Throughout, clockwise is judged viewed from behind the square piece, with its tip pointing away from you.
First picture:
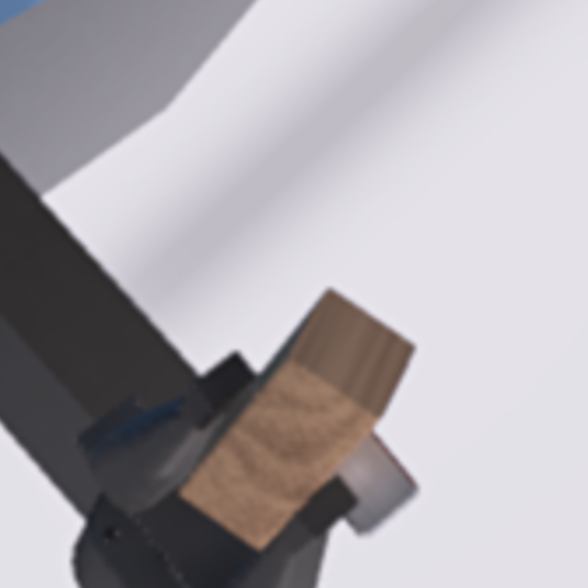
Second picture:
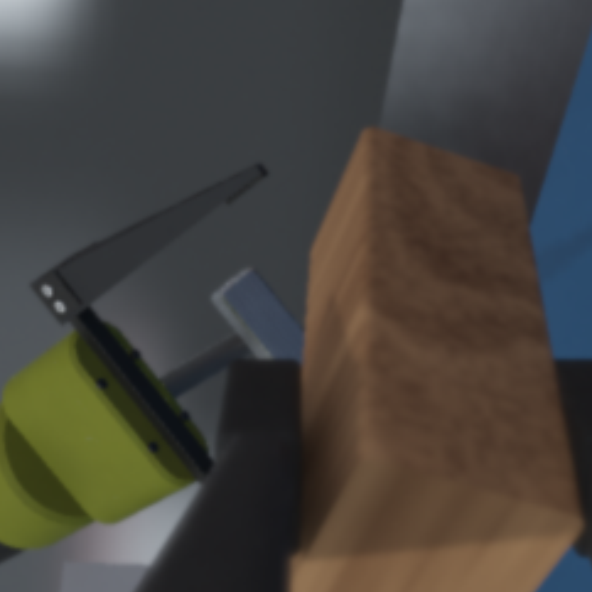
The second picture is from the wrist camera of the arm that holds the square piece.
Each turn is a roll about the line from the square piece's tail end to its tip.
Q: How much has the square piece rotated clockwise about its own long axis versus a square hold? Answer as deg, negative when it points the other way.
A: 19.4
